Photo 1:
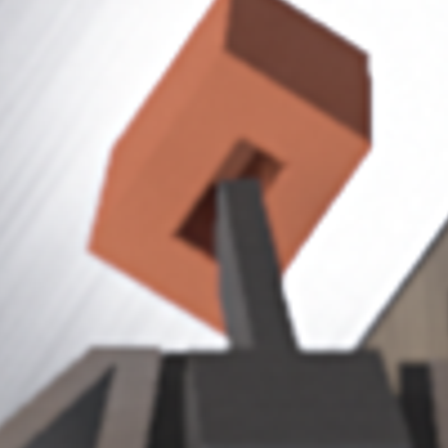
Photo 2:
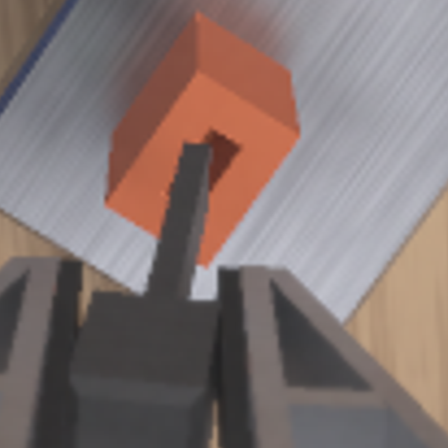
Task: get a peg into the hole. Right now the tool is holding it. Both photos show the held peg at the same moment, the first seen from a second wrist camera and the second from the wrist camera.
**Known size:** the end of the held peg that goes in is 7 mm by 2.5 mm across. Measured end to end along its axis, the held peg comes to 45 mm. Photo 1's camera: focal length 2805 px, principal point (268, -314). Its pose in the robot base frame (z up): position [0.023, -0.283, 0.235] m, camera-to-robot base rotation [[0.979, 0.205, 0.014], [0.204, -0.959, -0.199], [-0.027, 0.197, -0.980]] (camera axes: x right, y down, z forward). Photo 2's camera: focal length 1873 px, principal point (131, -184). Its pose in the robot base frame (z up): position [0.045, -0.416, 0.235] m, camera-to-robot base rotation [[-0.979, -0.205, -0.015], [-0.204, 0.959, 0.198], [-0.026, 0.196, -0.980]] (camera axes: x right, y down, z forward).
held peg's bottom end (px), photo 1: (237, 231)
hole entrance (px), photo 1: (230, 200)
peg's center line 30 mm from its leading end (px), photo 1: (278, 426)
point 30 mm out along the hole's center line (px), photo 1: (206, 415)
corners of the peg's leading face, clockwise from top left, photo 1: (219, 176), (260, 176), (256, 285), (215, 285)
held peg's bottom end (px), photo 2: (196, 176)
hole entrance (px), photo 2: (202, 171)
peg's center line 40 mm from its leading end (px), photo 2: (140, 414)
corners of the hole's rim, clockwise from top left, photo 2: (210, 128), (241, 147), (194, 213), (163, 194)
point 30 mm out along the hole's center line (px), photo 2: (206, 316)
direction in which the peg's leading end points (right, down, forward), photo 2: [0.13, -0.25, 0.96]
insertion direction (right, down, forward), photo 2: [0.03, -0.20, 0.98]
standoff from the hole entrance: 3.1 mm
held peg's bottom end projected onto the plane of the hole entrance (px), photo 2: (195, 163)
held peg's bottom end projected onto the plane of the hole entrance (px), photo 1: (239, 211)

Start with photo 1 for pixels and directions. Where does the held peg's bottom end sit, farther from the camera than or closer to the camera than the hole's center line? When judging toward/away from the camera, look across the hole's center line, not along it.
farther

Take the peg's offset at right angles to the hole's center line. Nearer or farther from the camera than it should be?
farther

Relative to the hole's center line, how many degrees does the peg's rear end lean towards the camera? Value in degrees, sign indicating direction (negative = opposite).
4

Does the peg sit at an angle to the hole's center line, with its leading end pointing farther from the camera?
yes

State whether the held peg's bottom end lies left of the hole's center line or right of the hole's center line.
right

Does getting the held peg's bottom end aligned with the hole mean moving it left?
yes

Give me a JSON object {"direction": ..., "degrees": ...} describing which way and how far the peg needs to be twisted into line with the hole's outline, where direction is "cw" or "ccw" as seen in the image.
{"direction": "cw", "degrees": 31}

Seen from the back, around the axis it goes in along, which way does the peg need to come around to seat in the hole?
Clockwise

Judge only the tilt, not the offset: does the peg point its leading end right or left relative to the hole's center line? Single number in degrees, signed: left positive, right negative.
6
